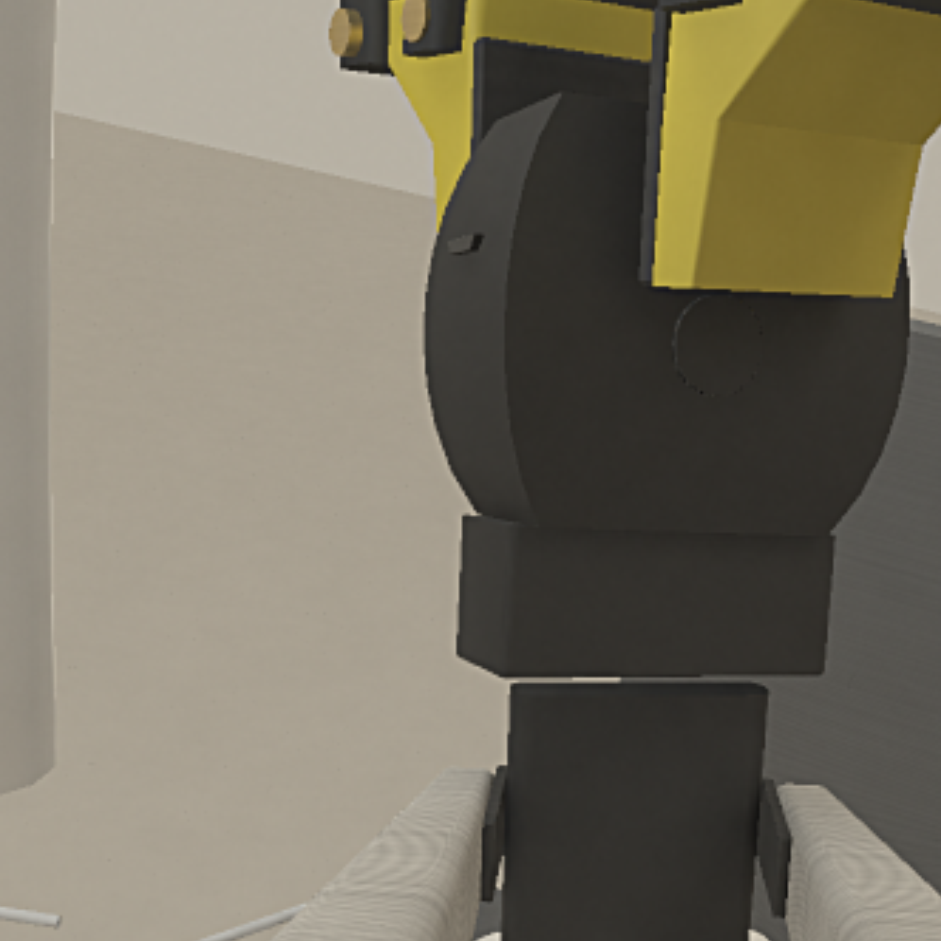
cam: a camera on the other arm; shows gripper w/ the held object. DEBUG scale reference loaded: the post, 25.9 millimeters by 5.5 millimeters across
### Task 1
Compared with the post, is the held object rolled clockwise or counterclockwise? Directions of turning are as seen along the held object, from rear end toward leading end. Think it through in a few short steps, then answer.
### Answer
Across its leading end, its midline runs from (476, 667) to (792, 664)
Matched to the post, that would run from (467, 661) to (807, 670)
So it's rolled about 12° counterclockwise
Final answer: counterclockwise
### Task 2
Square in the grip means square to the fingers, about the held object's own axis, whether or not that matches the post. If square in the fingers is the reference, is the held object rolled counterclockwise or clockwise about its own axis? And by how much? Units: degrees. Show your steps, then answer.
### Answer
Across its leading end, its midline runs from (476, 667) to (792, 664)
Square in the fingers, that would run from (494, 673) to (770, 659)
So it's rolled about 13° clockwise
Final answer: clockwise, 13°
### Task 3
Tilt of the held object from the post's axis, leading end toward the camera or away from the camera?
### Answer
toward
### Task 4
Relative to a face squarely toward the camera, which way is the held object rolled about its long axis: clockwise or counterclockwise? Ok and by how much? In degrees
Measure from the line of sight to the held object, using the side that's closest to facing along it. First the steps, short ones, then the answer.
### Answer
Across its leading end, its midline runs from (476, 667) to (792, 664)
Square to the camera, that would run from (467, 654) to (817, 677)
So it's rolled about 26° counterclockwise
Final answer: counterclockwise, 26°
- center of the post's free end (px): (640, 688)
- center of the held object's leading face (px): (641, 666)
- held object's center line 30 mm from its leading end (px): (661, 348)
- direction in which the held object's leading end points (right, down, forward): [-0.06, 0.99, 0.16]
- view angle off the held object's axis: 82°
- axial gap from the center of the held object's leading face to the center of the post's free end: 3.1 mm
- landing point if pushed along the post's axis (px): (639, 696)
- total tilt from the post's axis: 5°
